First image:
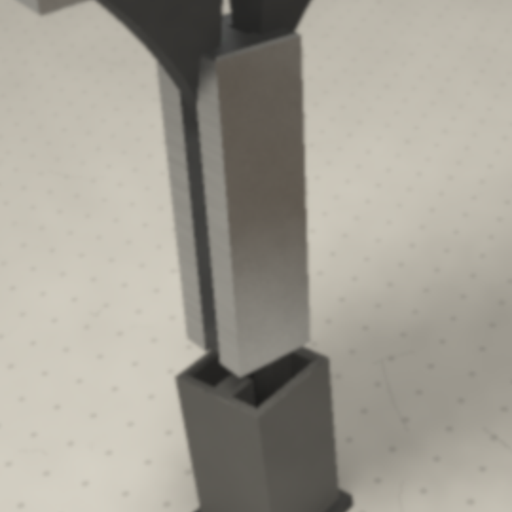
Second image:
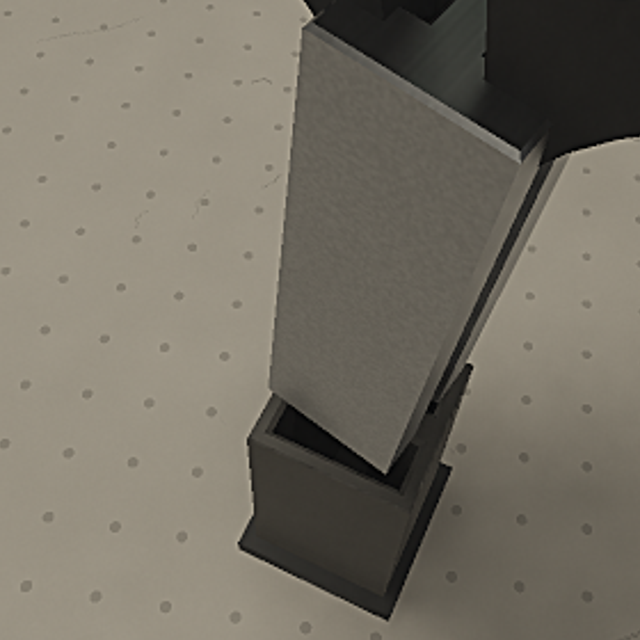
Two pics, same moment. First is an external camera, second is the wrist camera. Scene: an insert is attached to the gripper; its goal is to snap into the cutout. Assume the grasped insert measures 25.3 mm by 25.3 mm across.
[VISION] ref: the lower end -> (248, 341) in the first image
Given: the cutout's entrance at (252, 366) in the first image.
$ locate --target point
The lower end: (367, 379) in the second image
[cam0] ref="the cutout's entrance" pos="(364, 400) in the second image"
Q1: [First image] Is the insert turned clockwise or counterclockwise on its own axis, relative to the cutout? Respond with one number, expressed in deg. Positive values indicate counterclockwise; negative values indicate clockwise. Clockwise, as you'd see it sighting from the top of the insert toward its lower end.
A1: -11
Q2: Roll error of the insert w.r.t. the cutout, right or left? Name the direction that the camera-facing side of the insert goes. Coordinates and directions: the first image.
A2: Left
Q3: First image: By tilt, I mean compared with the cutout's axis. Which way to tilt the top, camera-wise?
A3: Toward the camera.
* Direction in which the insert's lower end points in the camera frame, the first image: [0.03, 0.82, 0.57]
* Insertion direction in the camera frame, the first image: [0.07, 0.79, 0.61]
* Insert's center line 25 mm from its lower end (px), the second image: (387, 314)
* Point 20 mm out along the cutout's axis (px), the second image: (371, 351)
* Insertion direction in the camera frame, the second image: [-0.07, 0.55, 0.83]
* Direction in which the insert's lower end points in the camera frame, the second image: [-0.13, 0.52, 0.84]
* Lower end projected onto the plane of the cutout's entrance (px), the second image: (364, 399)
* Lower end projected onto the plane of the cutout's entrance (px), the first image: (251, 365)
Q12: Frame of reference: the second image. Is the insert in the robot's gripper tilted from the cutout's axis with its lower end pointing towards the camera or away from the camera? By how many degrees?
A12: 1° away
